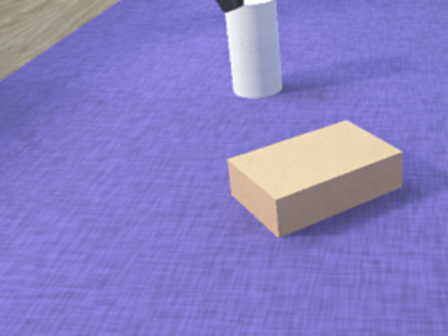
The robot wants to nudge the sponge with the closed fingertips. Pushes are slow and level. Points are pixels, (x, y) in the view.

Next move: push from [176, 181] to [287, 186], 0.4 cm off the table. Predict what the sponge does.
It slides, and turns counterclockwise by about 20° (seen from above).
